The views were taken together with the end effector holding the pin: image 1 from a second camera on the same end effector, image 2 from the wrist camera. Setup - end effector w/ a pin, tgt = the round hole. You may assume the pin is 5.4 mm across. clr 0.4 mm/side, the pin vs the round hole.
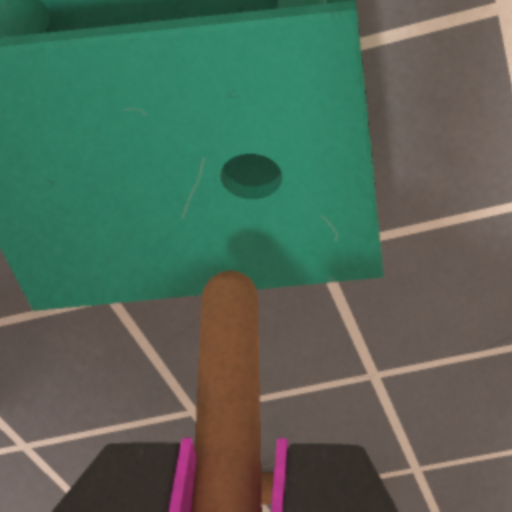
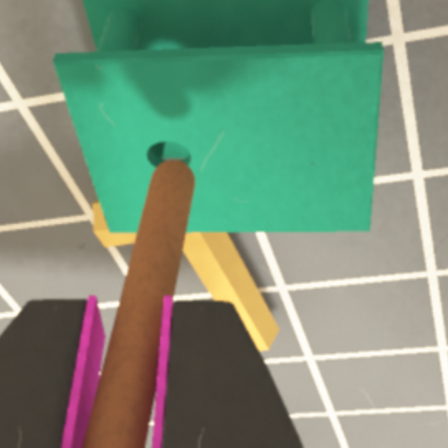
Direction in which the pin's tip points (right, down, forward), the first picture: [-0.10, -0.62, 0.77]
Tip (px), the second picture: (176, 165)
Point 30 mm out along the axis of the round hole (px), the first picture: (231, 453)
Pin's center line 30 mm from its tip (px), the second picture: (119, 422)
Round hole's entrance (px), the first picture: (251, 177)
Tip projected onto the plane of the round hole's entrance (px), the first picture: (235, 225)
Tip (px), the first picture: (230, 278)
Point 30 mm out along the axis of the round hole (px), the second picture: (133, 374)
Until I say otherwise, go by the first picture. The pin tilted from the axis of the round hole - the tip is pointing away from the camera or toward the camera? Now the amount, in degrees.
Away, 0.5 degrees
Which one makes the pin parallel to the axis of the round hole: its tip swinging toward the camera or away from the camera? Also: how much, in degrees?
Toward, 0.5 degrees
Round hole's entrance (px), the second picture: (168, 156)
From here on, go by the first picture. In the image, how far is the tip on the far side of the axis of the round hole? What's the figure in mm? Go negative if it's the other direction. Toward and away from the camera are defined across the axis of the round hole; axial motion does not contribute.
7
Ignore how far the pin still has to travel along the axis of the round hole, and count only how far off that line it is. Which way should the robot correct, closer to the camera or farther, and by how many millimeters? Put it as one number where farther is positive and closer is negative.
-7 mm
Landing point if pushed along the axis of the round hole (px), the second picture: (183, 123)
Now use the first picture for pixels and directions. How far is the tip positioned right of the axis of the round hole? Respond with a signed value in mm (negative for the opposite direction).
-1
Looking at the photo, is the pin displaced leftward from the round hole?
Yes
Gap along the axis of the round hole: 7 mm
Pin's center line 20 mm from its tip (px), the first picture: (227, 467)
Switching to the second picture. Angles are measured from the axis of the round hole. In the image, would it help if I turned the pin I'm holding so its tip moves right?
No
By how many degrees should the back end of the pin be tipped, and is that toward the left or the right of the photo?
3.2°, toward the right.
